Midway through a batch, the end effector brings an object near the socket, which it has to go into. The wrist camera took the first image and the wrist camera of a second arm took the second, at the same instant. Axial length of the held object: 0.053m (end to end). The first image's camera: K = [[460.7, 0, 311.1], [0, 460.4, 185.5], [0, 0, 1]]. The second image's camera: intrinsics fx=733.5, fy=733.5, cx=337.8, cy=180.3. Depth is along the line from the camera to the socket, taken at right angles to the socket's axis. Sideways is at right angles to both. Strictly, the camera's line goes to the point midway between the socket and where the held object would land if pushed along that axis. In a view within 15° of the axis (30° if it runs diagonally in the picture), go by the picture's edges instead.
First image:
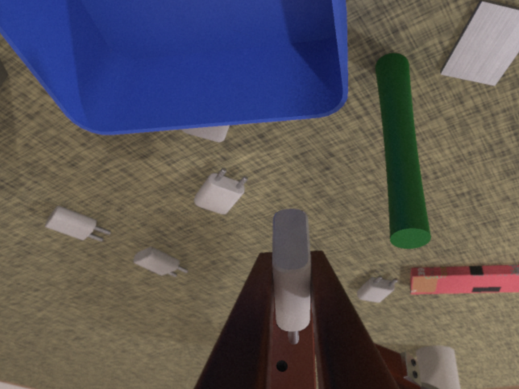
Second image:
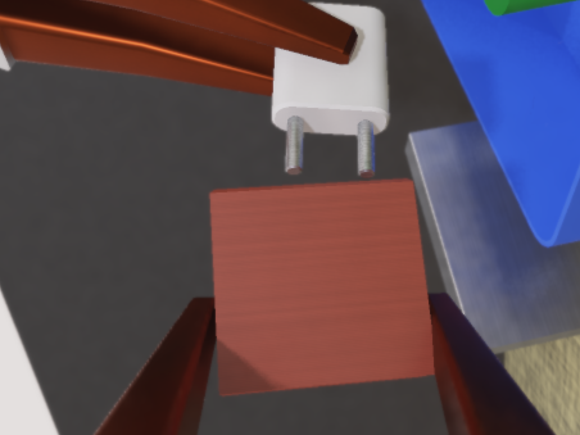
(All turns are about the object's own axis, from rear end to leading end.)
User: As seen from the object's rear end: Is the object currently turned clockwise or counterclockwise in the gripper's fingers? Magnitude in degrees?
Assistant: 0°
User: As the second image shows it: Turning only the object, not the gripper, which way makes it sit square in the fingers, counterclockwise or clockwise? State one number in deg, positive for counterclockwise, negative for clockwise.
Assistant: 0
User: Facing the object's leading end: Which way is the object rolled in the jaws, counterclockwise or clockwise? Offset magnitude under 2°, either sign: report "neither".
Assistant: neither
